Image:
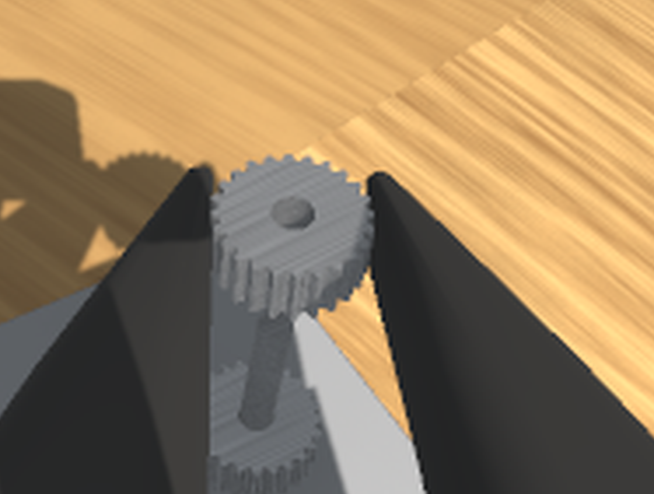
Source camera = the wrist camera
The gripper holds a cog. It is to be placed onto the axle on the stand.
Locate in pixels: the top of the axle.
(275, 323)

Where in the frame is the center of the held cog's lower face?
(288, 256)

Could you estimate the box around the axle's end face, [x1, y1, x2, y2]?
[256, 308, 294, 338]

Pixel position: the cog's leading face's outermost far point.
(299, 204)

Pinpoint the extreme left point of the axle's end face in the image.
(257, 319)

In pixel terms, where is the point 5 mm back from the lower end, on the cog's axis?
(290, 234)

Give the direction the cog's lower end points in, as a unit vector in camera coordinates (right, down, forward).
[-0.02, 0.63, 0.78]

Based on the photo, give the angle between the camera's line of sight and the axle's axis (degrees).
37

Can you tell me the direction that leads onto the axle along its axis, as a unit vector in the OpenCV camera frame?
[-0.08, 0.62, 0.78]

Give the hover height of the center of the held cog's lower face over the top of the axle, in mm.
15.7

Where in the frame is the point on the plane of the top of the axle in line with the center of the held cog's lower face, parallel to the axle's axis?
(275, 318)

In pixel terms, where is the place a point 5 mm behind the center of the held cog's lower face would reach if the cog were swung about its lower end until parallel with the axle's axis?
(292, 234)
